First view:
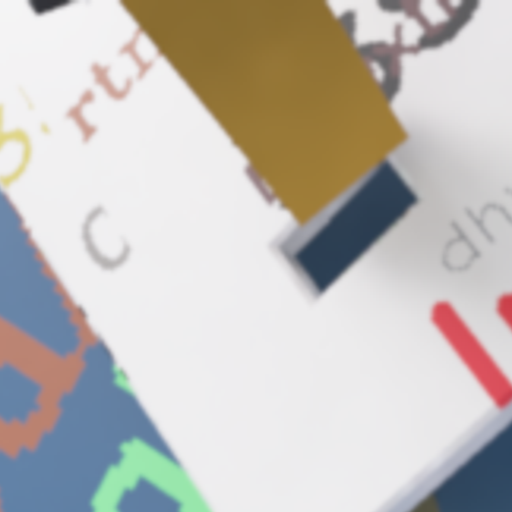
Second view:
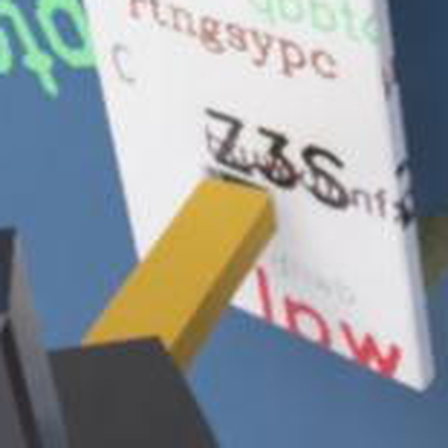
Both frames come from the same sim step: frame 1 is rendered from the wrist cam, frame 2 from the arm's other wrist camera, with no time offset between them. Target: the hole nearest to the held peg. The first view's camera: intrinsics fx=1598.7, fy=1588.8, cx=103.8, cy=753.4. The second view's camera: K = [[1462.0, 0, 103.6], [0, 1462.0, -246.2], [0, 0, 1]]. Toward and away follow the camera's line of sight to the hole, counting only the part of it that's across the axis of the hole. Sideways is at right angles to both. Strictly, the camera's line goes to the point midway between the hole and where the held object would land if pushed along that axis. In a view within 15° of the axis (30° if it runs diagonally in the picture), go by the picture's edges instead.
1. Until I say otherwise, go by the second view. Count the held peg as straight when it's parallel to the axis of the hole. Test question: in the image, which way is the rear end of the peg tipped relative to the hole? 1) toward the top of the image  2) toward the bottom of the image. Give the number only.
2
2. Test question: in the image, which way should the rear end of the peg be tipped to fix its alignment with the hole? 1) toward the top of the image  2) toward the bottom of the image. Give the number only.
1
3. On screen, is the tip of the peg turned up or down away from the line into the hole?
up
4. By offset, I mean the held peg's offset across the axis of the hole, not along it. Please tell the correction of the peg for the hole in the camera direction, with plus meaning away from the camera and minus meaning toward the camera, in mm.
+2.9 mm
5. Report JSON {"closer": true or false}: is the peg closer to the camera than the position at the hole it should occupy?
{"closer": true}
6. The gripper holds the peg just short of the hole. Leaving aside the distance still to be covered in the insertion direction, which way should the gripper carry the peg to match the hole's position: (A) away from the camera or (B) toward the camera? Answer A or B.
A
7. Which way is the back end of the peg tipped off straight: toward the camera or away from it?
The back end is tipped toward the camera.
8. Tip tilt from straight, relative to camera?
7° away from the camera.
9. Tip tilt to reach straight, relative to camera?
7° toward the camera.
